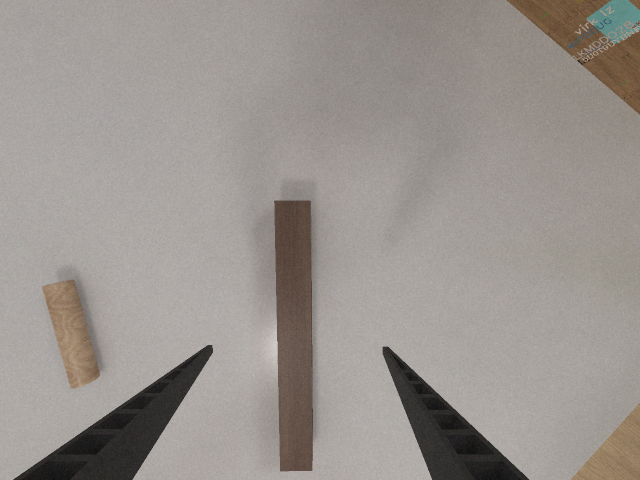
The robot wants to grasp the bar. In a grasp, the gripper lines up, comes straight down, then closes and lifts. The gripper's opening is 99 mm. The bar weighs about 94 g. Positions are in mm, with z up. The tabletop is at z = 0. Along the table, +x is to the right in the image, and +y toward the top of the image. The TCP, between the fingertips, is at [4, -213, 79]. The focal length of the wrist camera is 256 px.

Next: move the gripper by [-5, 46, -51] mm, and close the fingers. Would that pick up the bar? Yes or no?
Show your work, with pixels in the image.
Open fingertips: [231, 256] and [360, 257]
Their height above the table: 28 mm
Way in: clear.
Between the pads: nothing. They close 2 mm short of it.
Answer: No
